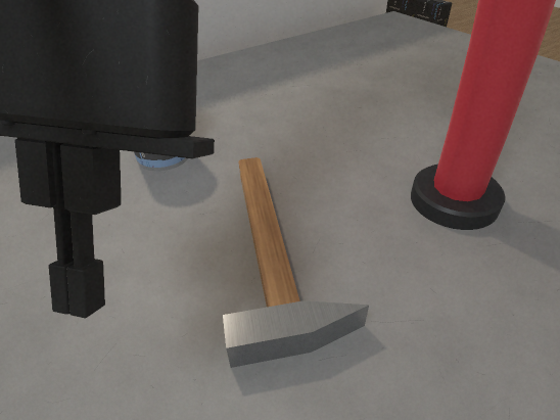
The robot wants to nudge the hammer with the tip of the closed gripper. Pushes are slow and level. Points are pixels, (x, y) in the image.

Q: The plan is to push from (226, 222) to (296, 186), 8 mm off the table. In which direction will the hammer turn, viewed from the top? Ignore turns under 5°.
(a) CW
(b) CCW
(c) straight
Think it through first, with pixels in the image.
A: In the image, it goes mostly right.
The center of mass is at (281, 315).
The push's line passes above the center of mass.
Pushing right, above the center of mass, turns it clockwise.
Answer: a
